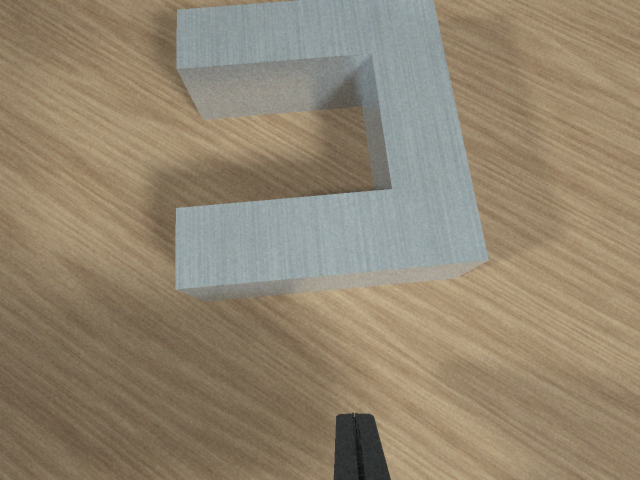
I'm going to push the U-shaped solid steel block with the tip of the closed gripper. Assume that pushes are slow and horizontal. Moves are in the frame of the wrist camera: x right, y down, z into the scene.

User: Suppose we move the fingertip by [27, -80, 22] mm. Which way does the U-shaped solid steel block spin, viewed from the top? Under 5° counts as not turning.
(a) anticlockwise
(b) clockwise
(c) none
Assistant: a
